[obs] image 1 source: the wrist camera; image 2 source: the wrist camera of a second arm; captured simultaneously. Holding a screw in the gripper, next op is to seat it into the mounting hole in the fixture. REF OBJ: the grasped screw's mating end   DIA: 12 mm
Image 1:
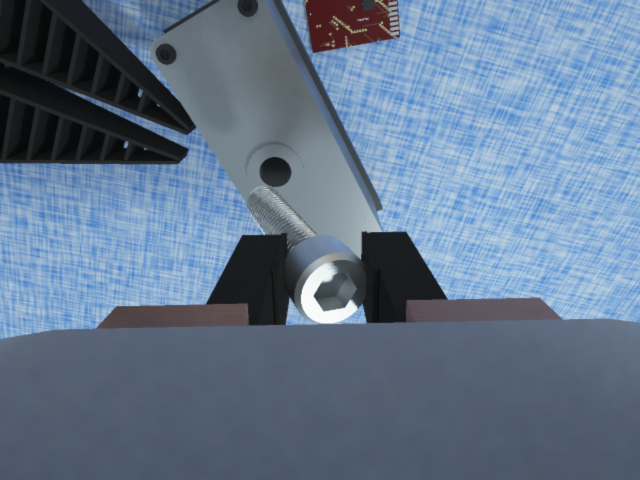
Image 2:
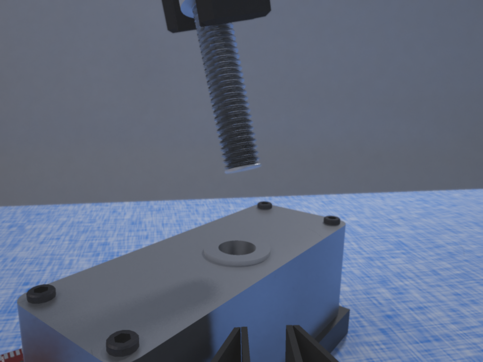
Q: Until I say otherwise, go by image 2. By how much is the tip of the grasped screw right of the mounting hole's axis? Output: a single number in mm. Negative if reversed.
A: 1.4

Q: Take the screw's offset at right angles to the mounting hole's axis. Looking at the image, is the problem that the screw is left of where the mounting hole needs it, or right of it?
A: It's right of it.

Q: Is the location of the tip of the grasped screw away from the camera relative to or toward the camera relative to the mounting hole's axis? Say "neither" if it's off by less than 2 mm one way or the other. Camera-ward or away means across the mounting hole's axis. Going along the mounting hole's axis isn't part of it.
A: Toward

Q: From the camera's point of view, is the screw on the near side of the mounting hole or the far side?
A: The near side.

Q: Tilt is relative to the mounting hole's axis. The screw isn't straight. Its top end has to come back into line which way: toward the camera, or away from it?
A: toward

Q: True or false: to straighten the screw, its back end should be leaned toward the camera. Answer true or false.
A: true

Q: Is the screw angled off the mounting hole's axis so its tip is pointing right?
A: Yes

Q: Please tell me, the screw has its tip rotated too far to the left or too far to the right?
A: Too far to the right.
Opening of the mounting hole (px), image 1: (275, 172)
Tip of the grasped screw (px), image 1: (262, 201)
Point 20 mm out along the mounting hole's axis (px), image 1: (272, 193)
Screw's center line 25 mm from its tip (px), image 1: (284, 228)
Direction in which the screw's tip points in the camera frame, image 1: [-0.35, -0.39, 0.85]
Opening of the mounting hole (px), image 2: (237, 247)
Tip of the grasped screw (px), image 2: (243, 170)
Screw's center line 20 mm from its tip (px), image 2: (230, 107)
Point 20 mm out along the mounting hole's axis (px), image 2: (238, 188)
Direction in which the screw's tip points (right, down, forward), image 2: [0.20, 0.98, -0.03]
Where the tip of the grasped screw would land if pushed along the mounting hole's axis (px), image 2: (241, 250)
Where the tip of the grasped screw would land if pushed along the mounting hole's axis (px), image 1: (267, 172)
